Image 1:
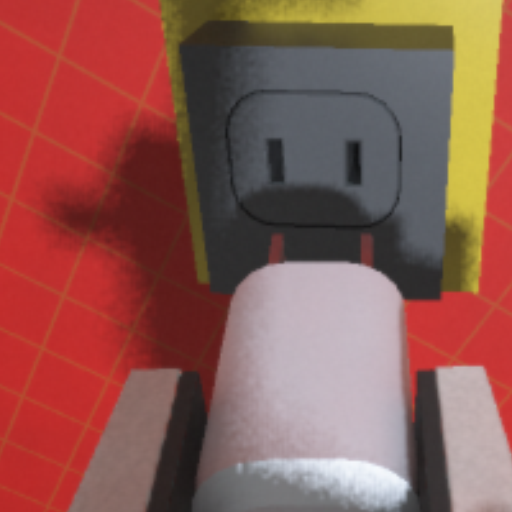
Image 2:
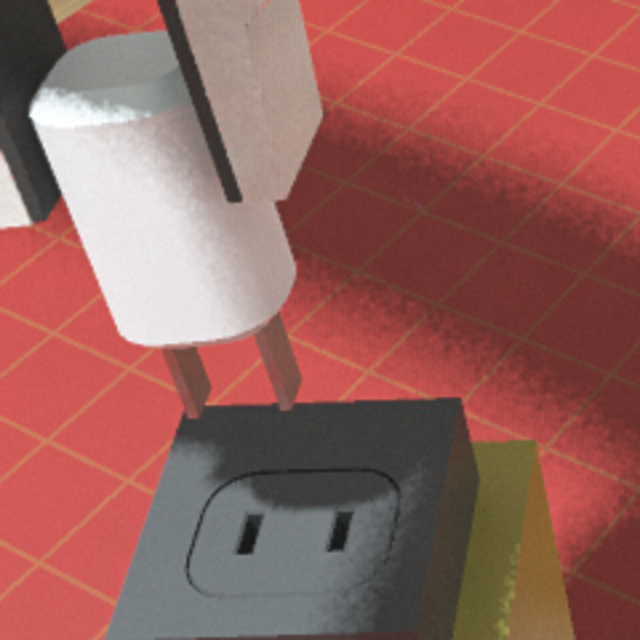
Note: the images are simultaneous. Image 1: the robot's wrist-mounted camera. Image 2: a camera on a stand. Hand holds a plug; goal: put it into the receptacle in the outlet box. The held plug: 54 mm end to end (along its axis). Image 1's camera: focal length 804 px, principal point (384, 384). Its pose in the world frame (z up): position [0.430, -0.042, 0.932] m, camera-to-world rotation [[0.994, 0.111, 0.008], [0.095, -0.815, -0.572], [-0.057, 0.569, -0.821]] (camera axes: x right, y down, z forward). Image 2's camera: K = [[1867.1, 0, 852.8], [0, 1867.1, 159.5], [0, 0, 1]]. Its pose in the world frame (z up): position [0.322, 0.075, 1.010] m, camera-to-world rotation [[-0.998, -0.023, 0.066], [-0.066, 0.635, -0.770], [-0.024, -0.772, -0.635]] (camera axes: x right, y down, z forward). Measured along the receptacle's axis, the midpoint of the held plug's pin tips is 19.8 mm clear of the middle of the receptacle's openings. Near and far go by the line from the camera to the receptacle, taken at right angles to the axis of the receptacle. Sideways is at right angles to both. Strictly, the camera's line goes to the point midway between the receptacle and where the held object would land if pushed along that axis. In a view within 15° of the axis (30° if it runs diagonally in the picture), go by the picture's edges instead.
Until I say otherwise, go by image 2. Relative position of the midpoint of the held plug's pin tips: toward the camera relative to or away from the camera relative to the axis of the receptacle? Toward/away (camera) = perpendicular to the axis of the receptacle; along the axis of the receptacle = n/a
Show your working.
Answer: Image 2: tip at (246, 401), receptacle at (294, 530)
Image 1: tip at (323, 251), receptacle at (314, 162)
Let g be the gap along the axis, d the offset away from image 2's camera, and s the offset to the right in image 2
s ≈ -0.6 mm
In image 2 it looks 18.7 mm out along the axis: 0.68 g + 0.74 d = 18.7
In image 1 it looks 5.6 mm across the axis (right is positive): 0.73 d - 0.68 s = 5.6
Solving: g = 19.8 mm, d = 7.1 mm
Answer: Away
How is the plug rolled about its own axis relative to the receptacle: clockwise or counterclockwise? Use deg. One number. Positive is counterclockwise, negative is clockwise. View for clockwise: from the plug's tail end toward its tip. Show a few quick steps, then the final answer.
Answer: Across its tip, its midline runs from (195, 406) to (298, 396)
Matched to the receptacle, that would run from (195, 406) to (298, 396)
So it's rolled about 0°
Answer: 0
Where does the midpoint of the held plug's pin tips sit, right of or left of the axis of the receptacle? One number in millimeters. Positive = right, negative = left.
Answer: -0.6
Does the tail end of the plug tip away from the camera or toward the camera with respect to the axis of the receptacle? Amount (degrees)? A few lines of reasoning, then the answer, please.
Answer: If it were straight, the plug would be seen about 47° from end-on
It's seen about 55° from end-on
Its tail end leans 55 - 47 = 8° away from the camera, so its tip points toward the camera
Answer: Away, 8°
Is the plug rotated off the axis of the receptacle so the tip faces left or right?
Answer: Right
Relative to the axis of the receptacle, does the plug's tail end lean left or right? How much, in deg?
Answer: Left, 2°
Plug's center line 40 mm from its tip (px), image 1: (312, 449)
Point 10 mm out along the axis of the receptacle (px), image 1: (305, 185)
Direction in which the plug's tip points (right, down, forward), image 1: [-0.03, -0.66, 0.75]
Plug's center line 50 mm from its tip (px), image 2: (129, 86)
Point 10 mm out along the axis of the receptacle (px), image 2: (279, 483)
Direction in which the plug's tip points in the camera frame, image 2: [0.11, 0.84, 0.54]
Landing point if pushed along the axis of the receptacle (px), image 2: (278, 497)
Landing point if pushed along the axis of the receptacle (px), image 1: (337, 199)
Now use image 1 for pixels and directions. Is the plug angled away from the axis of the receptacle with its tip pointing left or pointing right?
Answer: Left
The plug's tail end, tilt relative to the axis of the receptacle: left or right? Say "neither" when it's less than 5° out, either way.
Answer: Right
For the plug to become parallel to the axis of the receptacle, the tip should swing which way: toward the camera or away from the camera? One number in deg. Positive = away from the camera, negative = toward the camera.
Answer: +5
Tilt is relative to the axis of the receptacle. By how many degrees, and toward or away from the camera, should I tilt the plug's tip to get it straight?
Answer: 5 degrees, away from the camera.
